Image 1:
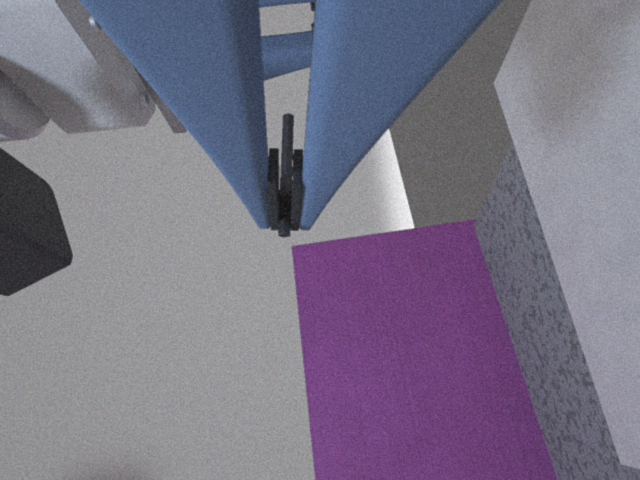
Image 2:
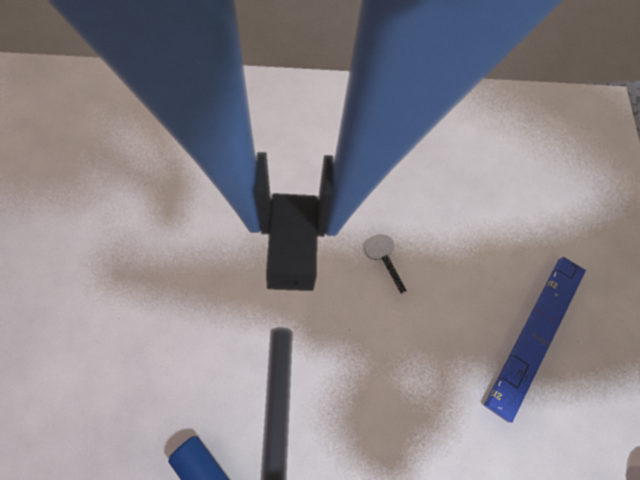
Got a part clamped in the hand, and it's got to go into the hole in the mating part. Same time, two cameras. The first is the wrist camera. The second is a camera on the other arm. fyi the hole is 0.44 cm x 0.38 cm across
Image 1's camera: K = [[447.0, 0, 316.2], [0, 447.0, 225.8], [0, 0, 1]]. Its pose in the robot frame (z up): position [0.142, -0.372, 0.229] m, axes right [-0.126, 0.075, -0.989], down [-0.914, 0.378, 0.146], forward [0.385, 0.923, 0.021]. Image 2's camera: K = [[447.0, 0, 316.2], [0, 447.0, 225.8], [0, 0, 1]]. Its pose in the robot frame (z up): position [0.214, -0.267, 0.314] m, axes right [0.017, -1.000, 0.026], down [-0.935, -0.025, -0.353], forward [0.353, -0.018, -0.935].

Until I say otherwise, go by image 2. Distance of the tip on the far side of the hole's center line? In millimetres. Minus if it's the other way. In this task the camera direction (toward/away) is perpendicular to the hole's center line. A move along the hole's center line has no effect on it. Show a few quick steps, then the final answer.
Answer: Image 2: tip at (281, 329), hole at (290, 282)
Image 1: tip at (288, 116), hole at (405, 51)
Let g be the gap along the axis, d the offset away from image 2's camera, and s the offset to the right in image 2
s ≈ -1.5 mm
In image 2 it looks 8.1 mm out along the axis: 0.94 g + 0.35 d = 8.1
In image 1 it looks -35.3 mm across the axis (right is positive): 0.98 d + 0.22 s = -35.3
Solving: g = 21.9 mm, d = -35.7 mm
Answer: -35.7
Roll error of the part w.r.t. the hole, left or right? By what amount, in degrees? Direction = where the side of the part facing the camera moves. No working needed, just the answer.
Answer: right, 5 degrees
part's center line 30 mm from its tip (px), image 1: (285, 209)
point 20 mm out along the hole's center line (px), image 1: (410, 104)
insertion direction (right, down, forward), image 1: [0.00, -0.93, 0.38]
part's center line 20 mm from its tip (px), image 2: (274, 460)
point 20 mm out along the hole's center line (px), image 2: (287, 359)
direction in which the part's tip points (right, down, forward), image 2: [0.02, -0.88, 0.47]
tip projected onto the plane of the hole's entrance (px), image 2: (287, 217)
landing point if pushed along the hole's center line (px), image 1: (289, 57)
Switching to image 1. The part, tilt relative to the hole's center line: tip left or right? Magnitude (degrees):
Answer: right, 1 degree
